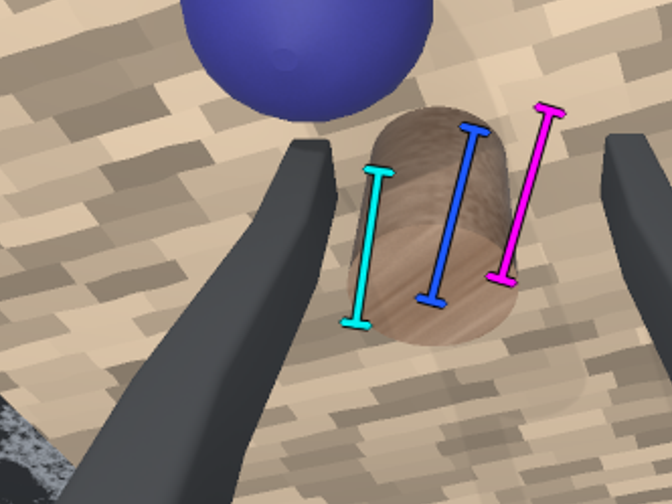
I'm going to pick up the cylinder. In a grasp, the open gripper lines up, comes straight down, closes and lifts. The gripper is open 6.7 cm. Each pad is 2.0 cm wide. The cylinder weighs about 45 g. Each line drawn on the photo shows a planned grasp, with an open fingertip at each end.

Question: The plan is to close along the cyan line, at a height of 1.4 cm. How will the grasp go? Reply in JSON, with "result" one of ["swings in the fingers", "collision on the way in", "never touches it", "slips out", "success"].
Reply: {"result": "collision on the way in"}
